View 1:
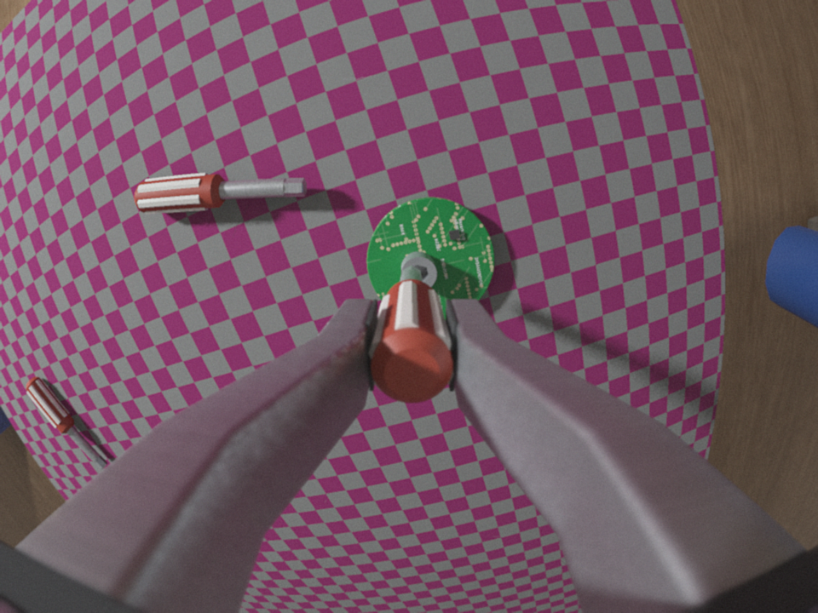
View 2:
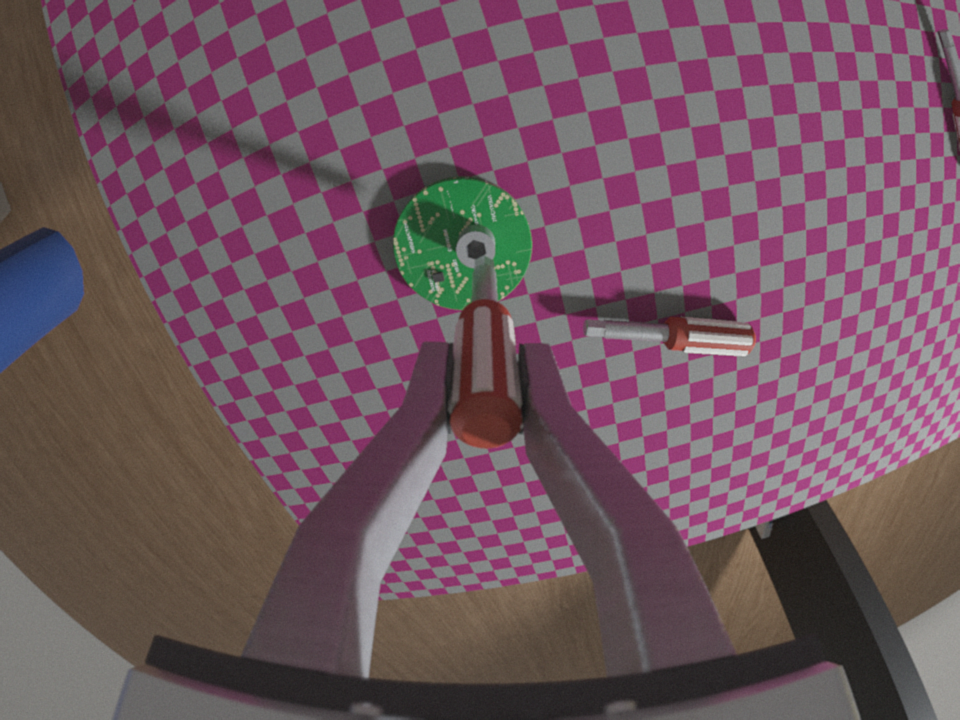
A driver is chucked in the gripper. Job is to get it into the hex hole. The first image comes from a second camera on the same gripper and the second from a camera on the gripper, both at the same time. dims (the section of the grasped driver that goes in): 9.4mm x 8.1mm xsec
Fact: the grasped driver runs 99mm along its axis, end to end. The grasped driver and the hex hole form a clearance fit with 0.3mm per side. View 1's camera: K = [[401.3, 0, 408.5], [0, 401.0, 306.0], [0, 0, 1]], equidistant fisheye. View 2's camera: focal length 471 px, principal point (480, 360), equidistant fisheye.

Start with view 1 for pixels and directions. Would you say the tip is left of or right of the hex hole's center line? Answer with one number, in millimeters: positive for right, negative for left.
-3.5
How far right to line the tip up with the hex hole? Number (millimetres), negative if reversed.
+3.5
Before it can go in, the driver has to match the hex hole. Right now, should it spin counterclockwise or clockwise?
counterclockwise
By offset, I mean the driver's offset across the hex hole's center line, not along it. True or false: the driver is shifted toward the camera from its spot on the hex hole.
True
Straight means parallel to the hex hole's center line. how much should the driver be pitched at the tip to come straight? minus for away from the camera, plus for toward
+4°
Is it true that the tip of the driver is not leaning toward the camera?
Yes
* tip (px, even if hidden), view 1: (411, 275)
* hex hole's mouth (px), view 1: (418, 274)
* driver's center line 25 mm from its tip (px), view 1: (411, 288)
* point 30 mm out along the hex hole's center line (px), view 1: (421, 294)
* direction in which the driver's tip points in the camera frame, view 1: [0.00, -0.28, 0.96]
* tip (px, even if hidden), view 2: (484, 265)
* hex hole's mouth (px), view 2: (475, 250)
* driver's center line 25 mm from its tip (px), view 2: (484, 291)
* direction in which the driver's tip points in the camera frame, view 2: [0.00, -0.58, 0.82]
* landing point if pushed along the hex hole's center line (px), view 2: (484, 256)
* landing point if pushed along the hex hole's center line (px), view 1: (411, 268)
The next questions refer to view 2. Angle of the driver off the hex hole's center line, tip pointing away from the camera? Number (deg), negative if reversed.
-4
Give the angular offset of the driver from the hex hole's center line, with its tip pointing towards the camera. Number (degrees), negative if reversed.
+4
